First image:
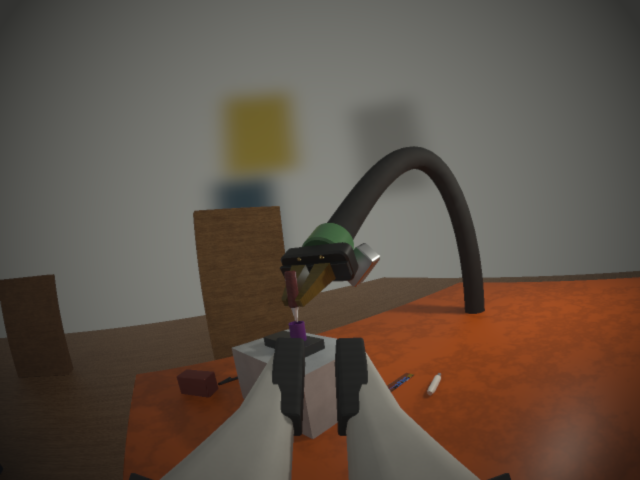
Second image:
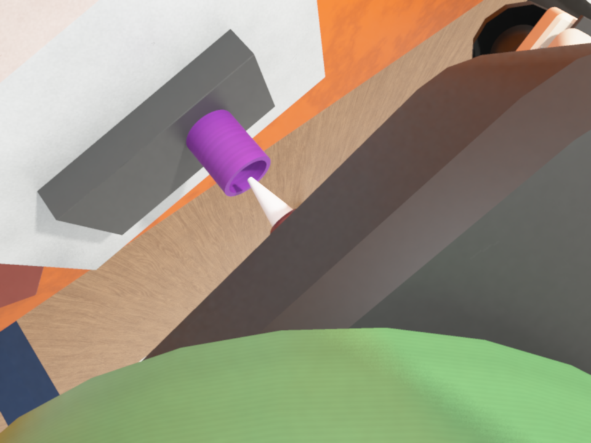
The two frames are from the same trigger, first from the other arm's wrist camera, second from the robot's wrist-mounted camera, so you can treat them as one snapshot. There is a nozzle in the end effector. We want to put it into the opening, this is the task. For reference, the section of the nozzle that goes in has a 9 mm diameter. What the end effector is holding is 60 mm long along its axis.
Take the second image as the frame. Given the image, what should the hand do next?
It's lined up and straight, so push it straight in.
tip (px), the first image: (296, 321)
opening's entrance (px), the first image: (296, 322)
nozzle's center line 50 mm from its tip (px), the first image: (291, 280)
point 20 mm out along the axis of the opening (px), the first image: (293, 306)
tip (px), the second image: (249, 179)
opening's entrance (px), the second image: (248, 177)
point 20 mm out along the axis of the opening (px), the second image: (286, 222)
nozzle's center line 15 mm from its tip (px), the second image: (278, 212)
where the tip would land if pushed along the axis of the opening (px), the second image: (247, 176)
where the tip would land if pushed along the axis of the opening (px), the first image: (296, 322)
